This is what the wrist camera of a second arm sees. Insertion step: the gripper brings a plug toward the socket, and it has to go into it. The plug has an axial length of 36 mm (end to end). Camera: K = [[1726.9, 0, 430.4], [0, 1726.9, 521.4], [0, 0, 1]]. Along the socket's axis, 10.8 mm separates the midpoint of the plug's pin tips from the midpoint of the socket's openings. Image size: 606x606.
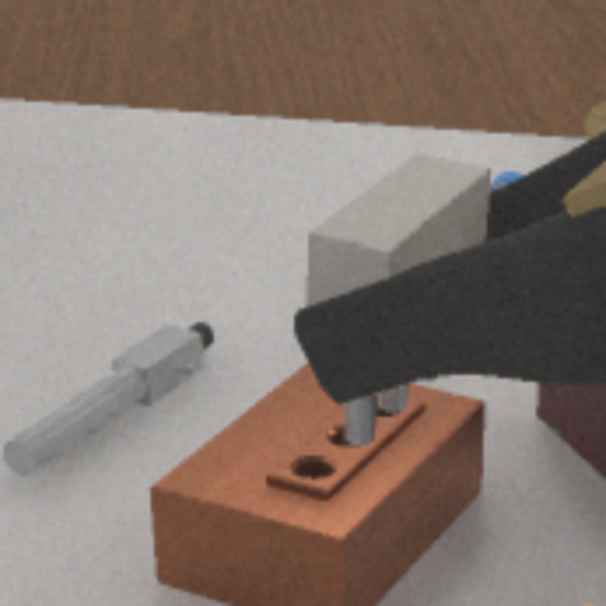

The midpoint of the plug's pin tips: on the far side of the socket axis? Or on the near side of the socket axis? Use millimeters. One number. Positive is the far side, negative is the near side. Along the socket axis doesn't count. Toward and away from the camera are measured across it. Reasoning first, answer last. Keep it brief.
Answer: Leading end at [392, 405], socket at [348, 435]
Gap along the axis ≈ 10.8 mm
Pushed straight in, it lands at [392, 463]
Its miss has a component of 27.7 px to the near side
Scale that way ≈ 2.93 px/mm
Offset = 27.7 / 2.93 = 9.5 mm
Answer: -9.5
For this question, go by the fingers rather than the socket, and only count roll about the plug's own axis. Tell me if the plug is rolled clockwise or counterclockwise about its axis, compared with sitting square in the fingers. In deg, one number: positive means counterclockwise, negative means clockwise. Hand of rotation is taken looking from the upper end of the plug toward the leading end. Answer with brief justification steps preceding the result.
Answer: Across its leading end, its midline runs from [380, 401] to [404, 408]
Square in the fingers, that would run from [381, 401] to [404, 408]
So it's rolled about 2° counterclockwise
Answer: 2
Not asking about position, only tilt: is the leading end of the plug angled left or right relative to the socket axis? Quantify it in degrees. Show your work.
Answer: Leading end at [392, 405]
30 mm back along its center line: [402, 233]
If it were straight, that would be at [393, 231]
The difference has a component of 8.6 px right
At about 6.56 px/mm, that's 8.6 / 6.56 = 1.3 mm
Its upper end leans asin(1.3 / 30) = 2° that way, so its leading end points left
Answer: 2 deg left
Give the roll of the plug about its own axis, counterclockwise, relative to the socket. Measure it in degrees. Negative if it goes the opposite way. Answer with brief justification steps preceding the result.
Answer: Across its leading end, its midline runs from [380, 401] to [404, 408]
Matched to the socket, that would run from [381, 401] to [404, 408]
So it's rolled about 2° counterclockwise
Answer: 2
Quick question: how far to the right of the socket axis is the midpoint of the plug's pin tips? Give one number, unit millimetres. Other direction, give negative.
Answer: 7.3
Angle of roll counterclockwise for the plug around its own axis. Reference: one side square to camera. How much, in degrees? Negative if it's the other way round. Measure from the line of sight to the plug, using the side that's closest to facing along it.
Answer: -24
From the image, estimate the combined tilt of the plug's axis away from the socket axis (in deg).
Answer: 3
